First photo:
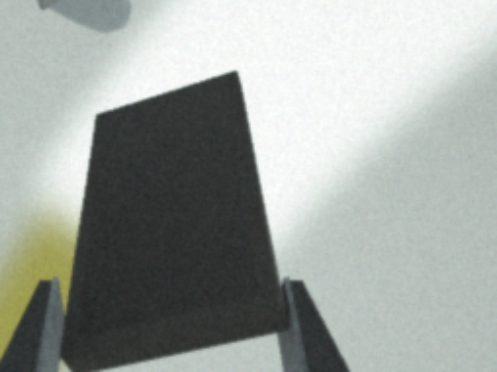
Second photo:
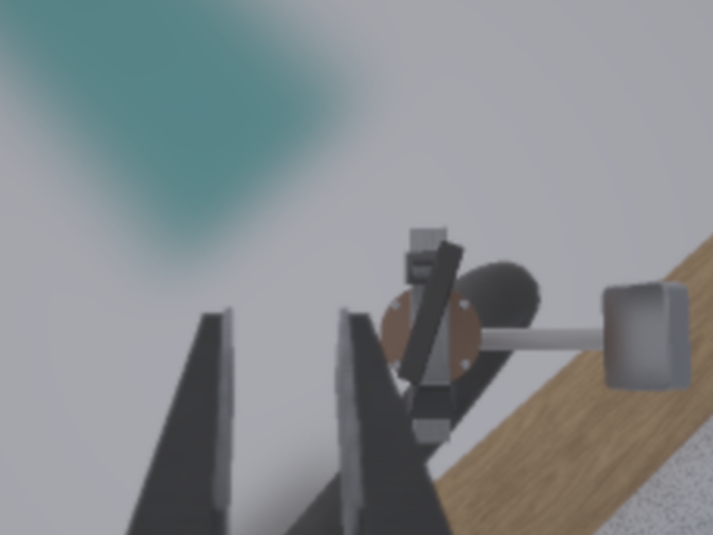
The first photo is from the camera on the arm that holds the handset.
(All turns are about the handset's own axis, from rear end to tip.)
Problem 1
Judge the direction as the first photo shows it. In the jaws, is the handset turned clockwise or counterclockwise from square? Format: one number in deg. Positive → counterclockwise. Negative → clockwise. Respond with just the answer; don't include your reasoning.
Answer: 19
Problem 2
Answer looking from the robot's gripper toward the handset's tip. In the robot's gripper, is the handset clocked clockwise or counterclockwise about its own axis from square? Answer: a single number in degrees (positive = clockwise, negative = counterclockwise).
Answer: -19
